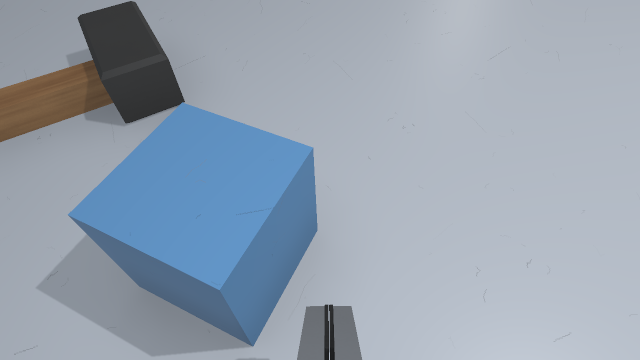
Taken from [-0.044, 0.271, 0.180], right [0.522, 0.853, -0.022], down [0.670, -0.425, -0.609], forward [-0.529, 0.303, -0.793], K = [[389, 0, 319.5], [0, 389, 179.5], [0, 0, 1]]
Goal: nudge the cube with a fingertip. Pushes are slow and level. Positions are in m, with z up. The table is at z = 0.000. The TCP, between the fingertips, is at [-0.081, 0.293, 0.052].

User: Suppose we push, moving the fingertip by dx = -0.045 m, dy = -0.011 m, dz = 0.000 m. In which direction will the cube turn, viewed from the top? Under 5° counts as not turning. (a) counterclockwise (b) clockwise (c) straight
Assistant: c
